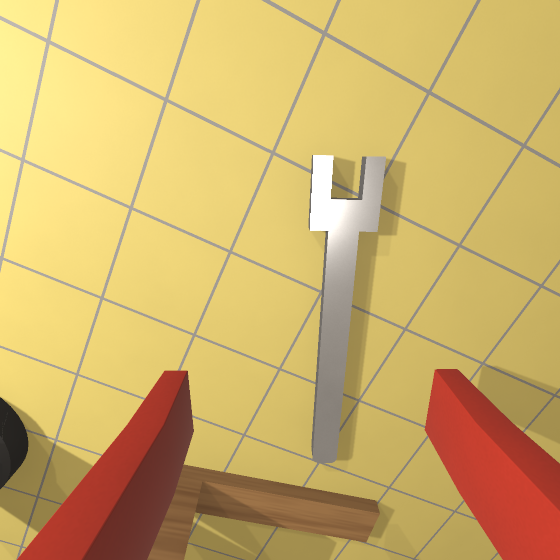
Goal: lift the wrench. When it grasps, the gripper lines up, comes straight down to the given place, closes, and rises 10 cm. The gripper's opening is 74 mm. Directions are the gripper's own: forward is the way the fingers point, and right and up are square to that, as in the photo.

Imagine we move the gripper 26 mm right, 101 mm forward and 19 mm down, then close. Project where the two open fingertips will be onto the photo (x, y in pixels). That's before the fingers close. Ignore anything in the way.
(275, 319) and (397, 318)

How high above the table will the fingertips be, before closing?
3 mm

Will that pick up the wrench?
Yes.

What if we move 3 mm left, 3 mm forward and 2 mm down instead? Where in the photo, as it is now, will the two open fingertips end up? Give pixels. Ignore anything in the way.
(183, 400) and (414, 399)
